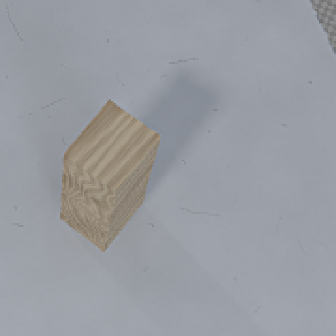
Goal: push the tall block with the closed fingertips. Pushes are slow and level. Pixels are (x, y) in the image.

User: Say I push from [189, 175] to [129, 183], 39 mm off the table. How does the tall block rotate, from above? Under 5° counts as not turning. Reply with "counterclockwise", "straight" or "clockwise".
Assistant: straight
